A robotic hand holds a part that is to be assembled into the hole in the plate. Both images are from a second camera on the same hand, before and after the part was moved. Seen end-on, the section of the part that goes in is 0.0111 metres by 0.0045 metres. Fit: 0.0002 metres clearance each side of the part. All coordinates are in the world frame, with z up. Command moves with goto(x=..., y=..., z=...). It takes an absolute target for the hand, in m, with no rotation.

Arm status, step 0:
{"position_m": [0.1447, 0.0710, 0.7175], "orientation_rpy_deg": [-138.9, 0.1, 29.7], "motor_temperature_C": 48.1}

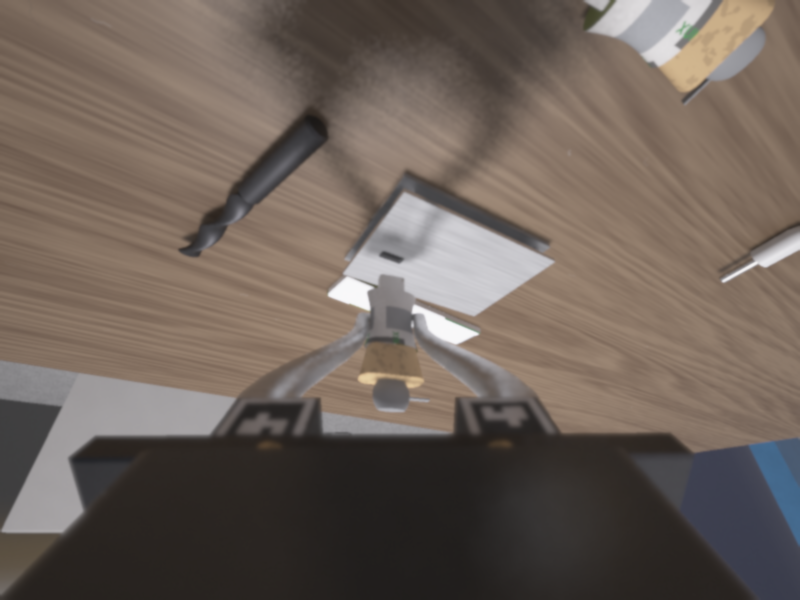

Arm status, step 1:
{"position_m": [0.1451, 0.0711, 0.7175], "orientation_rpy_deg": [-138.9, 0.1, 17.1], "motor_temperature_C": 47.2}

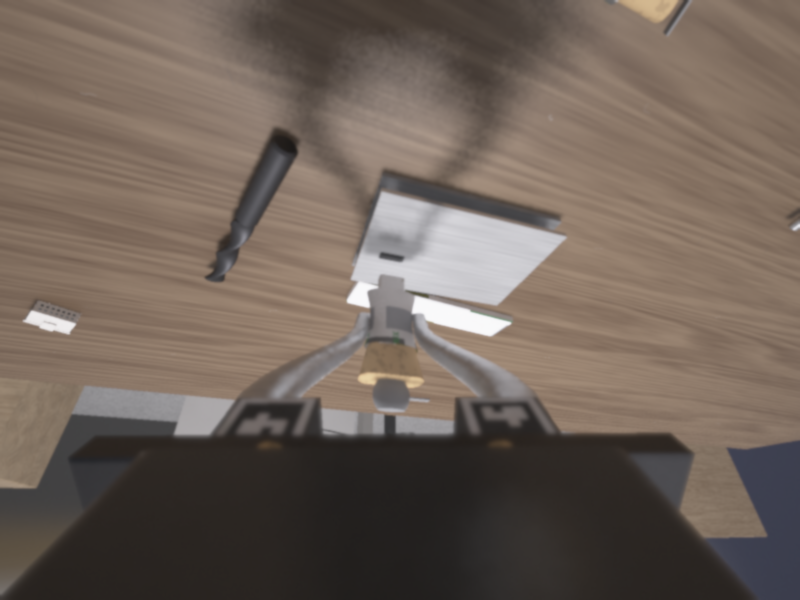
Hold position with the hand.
goto(x=0.1451, y=0.0711, z=0.7175)
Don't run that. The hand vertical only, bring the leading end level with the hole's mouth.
goto(x=0.1451, y=0.0711, z=0.7058)
